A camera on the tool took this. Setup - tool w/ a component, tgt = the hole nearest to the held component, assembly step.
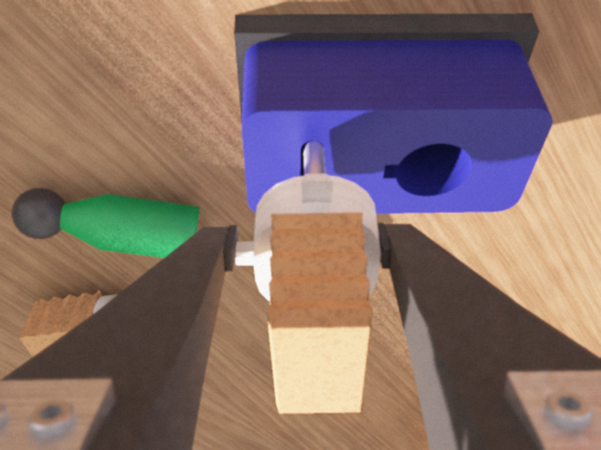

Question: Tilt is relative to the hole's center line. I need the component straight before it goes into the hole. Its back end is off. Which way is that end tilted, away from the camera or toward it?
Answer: Toward the camera.

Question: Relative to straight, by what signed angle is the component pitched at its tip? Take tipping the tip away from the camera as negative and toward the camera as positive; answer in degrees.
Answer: -4°

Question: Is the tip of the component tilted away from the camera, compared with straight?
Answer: Yes

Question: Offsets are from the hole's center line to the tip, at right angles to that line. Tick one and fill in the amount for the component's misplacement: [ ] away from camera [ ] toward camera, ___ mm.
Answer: Toward camera, 6 mm

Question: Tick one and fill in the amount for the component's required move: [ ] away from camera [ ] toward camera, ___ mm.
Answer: Away from camera, 6 mm

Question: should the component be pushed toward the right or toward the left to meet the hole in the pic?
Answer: toward the left

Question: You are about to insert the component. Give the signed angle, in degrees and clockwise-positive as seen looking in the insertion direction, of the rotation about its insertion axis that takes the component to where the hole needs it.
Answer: +2°

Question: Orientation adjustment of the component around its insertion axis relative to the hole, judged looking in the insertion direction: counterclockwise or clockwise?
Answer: clockwise
